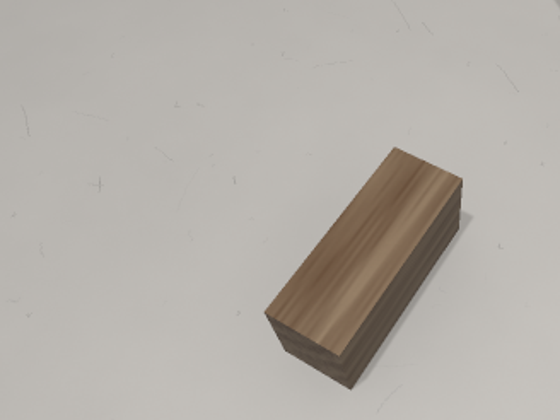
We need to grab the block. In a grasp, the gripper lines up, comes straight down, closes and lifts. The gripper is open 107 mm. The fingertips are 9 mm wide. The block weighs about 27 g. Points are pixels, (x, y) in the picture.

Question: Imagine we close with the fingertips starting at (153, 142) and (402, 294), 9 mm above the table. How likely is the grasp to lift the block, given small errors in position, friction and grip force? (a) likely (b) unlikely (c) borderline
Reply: c
